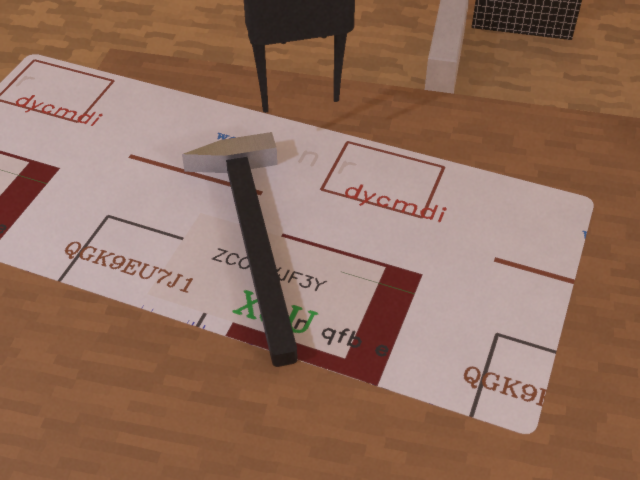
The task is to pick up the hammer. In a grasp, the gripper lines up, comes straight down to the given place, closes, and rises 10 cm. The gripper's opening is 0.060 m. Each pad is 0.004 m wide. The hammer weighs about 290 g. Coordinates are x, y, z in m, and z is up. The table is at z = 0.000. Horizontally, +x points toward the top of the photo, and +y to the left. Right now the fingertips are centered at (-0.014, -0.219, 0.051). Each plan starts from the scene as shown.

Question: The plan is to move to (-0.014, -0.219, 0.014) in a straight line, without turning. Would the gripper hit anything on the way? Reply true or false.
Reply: true

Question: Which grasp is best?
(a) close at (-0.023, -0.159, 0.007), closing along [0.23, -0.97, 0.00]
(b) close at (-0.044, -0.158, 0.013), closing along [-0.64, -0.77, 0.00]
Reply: (b)

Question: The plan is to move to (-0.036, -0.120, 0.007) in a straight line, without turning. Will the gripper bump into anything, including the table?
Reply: Yes.

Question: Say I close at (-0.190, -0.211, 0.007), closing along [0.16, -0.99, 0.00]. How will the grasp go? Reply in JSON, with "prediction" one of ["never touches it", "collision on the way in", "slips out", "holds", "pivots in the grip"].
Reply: {"prediction": "pivots in the grip"}

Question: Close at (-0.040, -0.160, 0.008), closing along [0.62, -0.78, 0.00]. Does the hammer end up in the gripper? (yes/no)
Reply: no

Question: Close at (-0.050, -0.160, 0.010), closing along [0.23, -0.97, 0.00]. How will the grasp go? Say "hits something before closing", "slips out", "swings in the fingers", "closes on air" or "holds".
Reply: holds

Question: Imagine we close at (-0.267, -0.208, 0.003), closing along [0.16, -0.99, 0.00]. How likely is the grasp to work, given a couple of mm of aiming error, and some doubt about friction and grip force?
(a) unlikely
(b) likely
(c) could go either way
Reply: a

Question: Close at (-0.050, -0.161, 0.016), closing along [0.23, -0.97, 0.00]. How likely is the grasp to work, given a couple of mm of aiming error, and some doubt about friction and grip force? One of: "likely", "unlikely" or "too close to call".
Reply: too close to call
